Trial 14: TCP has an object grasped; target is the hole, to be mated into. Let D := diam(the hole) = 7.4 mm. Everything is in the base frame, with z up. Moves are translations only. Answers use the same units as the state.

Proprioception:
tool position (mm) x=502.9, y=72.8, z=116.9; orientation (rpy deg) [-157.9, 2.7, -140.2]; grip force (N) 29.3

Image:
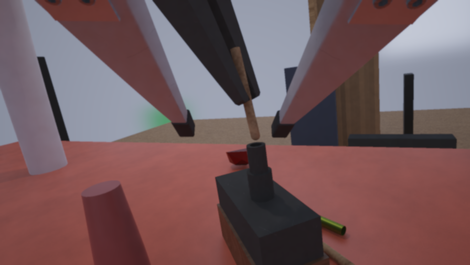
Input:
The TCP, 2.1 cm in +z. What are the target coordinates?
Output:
x=502.9, y=72.8, z=137.9
